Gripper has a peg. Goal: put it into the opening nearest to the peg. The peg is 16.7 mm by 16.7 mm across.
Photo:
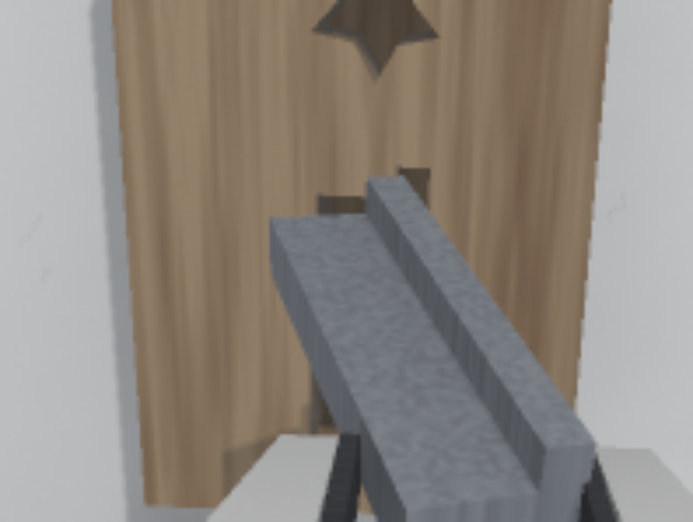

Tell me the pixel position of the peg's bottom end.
(336, 242)
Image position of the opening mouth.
(372, 222)
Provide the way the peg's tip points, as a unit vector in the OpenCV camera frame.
[-0.31, -0.57, 0.76]
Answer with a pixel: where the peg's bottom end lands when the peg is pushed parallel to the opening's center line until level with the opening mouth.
(354, 195)
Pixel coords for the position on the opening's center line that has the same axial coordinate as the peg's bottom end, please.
(358, 274)
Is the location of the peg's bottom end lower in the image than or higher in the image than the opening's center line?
Higher
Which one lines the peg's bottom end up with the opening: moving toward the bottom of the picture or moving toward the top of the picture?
Down
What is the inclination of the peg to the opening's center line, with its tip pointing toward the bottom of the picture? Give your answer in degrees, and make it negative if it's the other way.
-12.7
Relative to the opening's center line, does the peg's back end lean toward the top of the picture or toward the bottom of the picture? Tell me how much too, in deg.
Down, 12.7°
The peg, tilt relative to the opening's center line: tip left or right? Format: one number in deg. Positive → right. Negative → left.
-17.1
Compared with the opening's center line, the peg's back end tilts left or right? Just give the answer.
Right
